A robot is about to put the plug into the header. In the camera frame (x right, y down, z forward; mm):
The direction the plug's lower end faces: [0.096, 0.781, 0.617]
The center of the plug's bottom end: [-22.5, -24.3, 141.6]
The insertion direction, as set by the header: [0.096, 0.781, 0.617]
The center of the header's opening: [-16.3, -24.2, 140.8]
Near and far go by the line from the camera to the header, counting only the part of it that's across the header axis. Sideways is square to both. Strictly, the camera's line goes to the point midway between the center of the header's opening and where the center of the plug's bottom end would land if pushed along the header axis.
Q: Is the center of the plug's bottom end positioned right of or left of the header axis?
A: left
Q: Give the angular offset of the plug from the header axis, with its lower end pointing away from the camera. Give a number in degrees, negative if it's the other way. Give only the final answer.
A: 0
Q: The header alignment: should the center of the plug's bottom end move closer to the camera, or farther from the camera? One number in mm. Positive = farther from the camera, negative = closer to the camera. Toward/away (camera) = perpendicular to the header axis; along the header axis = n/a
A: -1.9
